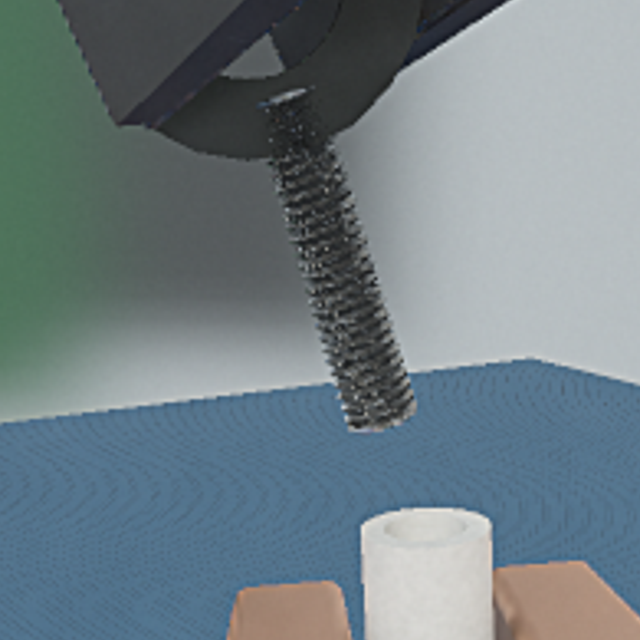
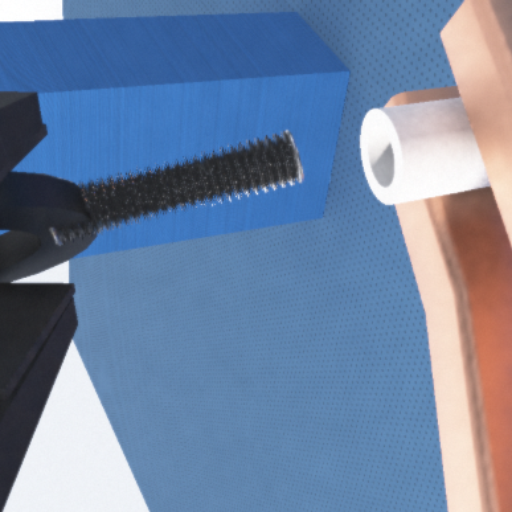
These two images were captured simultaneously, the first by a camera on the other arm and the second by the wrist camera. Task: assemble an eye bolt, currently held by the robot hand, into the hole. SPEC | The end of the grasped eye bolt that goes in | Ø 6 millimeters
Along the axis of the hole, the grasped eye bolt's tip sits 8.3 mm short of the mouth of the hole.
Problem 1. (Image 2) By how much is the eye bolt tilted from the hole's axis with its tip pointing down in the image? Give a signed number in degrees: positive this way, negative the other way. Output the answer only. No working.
-5

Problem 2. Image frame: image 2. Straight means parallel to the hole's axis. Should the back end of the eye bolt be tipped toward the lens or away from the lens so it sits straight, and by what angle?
Toward the lens, 13°

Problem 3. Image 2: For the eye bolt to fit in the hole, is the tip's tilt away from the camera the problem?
No

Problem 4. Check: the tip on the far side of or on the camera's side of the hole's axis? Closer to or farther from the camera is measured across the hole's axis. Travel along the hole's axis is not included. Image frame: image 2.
Far side

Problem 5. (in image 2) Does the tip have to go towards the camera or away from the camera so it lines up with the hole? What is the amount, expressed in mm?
3.4 mm towards
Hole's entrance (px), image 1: [425, 527]
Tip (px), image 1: [383, 420]
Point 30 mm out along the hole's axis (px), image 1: [409, 131]
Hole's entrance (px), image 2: [381, 157]
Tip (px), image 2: [296, 156]
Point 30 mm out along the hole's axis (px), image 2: [93, 202]
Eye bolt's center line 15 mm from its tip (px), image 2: [155, 191]
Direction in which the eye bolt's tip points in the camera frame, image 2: [0.93, -0.28, 0.23]
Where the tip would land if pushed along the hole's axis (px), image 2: [366, 145]
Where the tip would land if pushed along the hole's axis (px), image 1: [388, 520]
